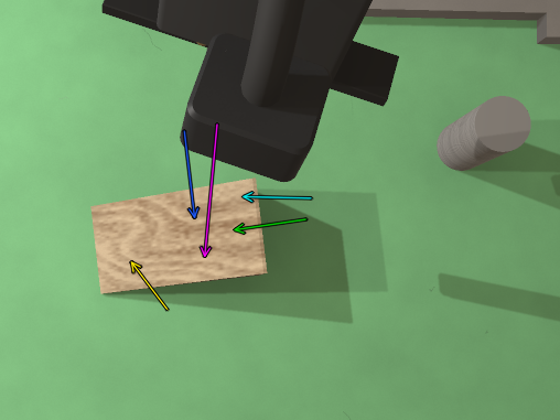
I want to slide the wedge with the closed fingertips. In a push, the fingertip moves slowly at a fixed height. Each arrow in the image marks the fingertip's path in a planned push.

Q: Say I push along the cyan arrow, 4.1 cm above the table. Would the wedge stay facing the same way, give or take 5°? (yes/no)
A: no
